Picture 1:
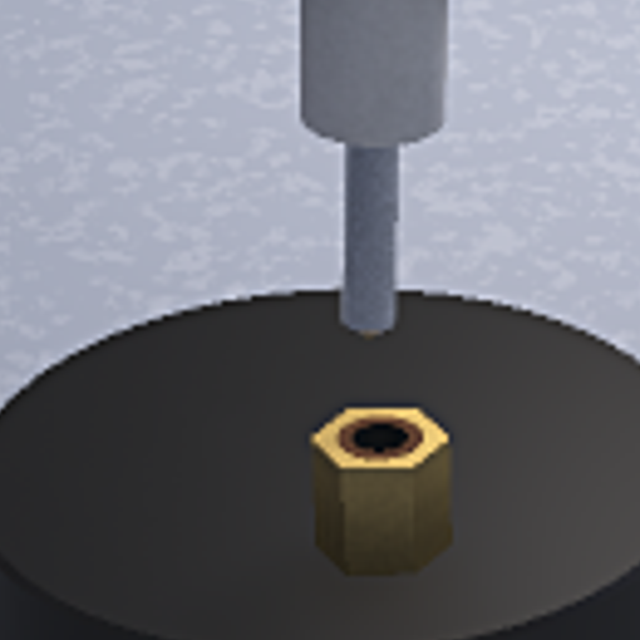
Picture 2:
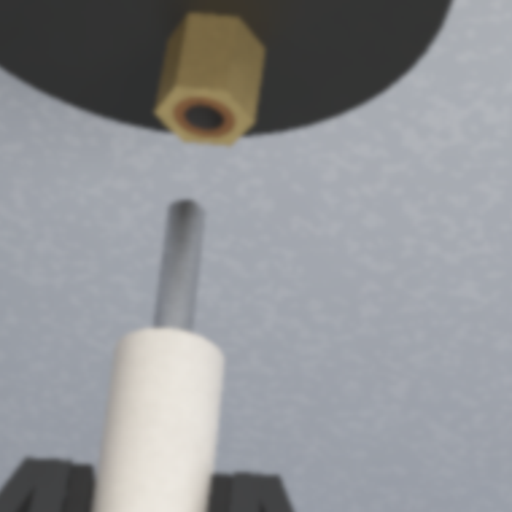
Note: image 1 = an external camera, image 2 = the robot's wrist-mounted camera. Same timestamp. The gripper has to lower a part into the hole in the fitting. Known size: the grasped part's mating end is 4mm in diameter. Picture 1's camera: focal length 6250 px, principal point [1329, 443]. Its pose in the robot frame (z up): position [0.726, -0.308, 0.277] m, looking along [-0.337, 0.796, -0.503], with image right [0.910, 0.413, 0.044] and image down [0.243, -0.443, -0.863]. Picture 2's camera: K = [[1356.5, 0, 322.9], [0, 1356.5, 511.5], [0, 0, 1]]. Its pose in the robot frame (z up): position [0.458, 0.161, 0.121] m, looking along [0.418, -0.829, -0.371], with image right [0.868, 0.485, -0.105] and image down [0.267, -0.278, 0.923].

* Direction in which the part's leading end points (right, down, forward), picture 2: [0.06, -0.91, 0.40]
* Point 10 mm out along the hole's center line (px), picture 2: [191, 196]
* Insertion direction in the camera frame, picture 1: [-0.04, 0.86, 0.50]
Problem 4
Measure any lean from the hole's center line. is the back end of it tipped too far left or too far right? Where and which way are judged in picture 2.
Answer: right
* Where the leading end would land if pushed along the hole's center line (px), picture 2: [201, 124]
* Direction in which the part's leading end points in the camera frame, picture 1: [-0.09, 0.88, 0.47]
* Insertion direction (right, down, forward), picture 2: [0.10, -0.92, 0.37]
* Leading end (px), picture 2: [187, 207]
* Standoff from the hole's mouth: 10.5 mm
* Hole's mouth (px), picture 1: [380, 438]
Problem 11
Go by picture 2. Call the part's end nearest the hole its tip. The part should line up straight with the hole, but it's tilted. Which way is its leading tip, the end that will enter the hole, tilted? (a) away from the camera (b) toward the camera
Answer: a
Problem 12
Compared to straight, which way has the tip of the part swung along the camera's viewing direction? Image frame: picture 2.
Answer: Away from the camera
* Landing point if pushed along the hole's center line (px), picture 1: [373, 446]
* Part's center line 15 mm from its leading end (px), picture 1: [372, 151]
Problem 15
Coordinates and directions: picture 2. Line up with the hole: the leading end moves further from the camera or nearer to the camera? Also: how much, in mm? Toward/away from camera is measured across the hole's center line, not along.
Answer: 1.3 mm nearer
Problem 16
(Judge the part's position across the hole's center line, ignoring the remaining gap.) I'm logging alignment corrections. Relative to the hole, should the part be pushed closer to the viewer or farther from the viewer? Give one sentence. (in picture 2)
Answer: It should be pushed closer to the viewer.
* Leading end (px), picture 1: [368, 327]
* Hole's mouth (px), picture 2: [204, 117]
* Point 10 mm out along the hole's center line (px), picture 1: [375, 325]
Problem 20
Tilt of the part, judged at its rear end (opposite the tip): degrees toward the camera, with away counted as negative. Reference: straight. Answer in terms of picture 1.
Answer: -2°
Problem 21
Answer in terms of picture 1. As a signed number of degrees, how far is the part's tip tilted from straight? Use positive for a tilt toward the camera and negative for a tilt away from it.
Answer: +2°
